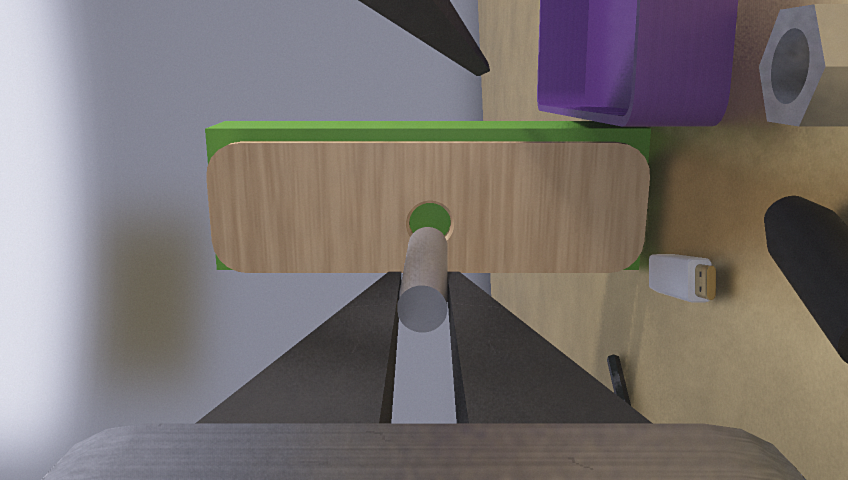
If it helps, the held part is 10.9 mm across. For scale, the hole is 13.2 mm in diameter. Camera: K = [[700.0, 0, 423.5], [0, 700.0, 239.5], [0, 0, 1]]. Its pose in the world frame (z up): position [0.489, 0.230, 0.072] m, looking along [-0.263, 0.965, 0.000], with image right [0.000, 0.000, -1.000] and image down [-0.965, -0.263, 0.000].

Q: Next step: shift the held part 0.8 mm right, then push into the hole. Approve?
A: Yes. It's already straight, so go ahead.
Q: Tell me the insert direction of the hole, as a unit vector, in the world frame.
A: [0.01, 1.00, 0.00]
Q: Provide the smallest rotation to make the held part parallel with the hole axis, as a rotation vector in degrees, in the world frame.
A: [2, 0, 1]
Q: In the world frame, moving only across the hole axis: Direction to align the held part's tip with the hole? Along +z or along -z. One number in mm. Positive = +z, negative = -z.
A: -0.8
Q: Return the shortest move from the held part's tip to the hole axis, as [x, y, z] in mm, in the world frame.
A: [-0.2, 0.0, -0.8]
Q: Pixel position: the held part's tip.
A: (427, 245)
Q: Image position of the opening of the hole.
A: (430, 224)
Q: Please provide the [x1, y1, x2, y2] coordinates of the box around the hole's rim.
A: [409, 203, 450, 244]
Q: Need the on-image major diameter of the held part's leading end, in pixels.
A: 39 px
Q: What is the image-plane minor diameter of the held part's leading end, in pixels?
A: 37 px
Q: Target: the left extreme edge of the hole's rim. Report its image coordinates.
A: (409, 224)
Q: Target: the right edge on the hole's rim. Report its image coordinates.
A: (451, 224)
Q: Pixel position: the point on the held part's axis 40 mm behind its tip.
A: (423, 298)
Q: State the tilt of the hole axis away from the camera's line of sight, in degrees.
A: 14 degrees
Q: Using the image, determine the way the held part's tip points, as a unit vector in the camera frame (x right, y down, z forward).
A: [0.03, -0.29, 0.96]
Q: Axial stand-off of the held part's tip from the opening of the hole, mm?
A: Hard to tell when looking along the axis: roughly 21 to 44 mm. A side view would help.
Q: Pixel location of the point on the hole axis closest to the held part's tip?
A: (430, 246)
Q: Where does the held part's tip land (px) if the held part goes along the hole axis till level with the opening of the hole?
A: (427, 223)
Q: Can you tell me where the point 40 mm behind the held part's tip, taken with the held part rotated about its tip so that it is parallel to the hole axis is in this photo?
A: (428, 295)
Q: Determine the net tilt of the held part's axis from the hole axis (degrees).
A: 2 degrees
